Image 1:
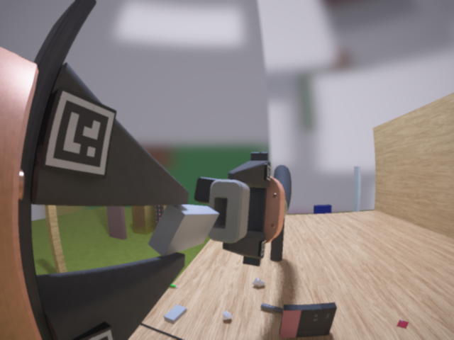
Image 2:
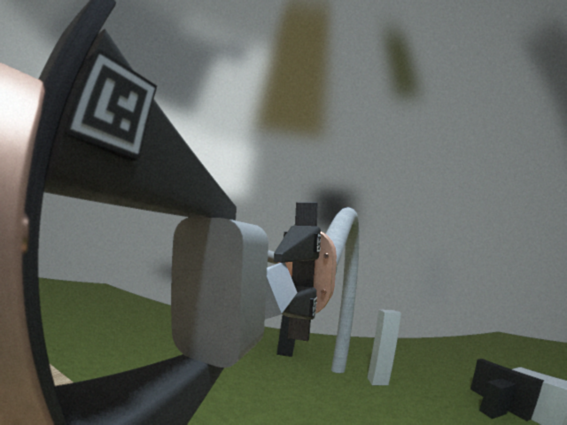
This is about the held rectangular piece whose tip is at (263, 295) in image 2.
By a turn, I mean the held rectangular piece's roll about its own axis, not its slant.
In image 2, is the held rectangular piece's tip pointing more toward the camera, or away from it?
Toward
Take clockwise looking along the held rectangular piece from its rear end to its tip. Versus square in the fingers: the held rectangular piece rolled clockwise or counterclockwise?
Clockwise
